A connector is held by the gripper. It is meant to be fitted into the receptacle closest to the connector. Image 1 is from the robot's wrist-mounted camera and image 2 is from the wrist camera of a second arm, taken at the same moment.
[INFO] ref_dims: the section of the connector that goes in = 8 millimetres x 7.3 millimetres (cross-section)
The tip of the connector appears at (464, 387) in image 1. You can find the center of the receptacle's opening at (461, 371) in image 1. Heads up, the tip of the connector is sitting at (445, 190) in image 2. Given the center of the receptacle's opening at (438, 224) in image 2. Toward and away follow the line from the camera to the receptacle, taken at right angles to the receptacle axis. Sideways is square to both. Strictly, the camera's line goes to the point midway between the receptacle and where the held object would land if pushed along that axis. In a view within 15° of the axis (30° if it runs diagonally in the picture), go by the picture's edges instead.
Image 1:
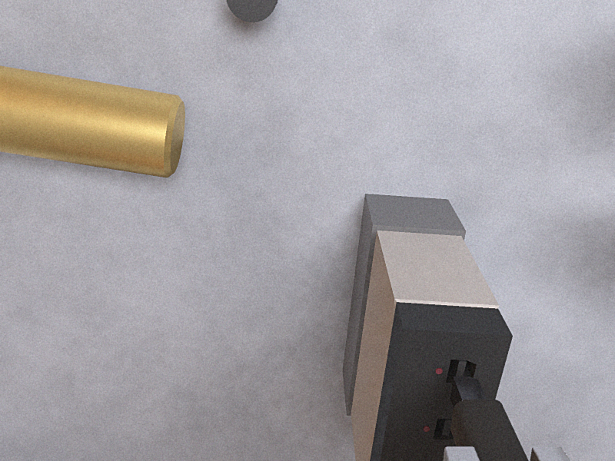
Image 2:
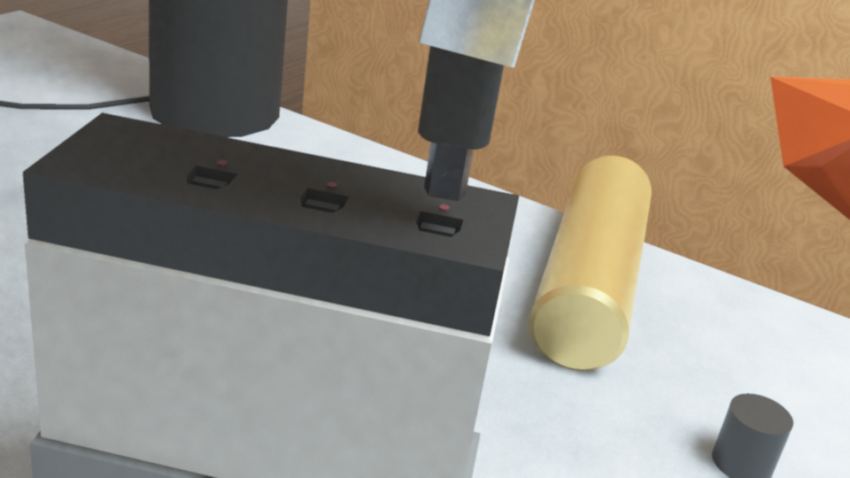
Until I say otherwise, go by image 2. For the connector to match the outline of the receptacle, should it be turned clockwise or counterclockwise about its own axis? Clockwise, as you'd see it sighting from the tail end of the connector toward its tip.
clockwise
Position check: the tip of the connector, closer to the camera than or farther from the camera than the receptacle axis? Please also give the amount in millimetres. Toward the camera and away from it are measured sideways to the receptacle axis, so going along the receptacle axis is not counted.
farther, 0.9 mm
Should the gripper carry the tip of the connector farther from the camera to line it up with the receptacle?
no
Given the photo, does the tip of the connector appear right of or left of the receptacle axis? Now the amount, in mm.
right, 0.2 mm
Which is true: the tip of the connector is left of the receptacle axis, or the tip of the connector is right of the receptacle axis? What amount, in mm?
right, 0.2 mm
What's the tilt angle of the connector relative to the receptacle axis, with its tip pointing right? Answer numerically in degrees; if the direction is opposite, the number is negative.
0
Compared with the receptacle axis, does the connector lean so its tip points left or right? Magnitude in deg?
0°
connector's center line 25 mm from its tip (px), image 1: (490, 453)
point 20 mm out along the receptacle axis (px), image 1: (479, 420)
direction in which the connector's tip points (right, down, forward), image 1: [-0.02, -0.43, 0.90]
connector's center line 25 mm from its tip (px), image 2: (465, 64)
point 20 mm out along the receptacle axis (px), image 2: (453, 127)
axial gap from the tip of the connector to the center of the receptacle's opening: 6.9 mm
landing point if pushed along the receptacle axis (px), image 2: (439, 222)
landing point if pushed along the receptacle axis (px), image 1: (458, 371)
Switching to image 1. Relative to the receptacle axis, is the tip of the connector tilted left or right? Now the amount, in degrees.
left, 1°
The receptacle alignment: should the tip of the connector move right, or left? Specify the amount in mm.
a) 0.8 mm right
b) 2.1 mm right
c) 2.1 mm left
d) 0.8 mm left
a
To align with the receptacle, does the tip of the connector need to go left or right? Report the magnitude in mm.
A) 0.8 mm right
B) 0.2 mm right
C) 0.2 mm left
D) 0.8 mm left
A
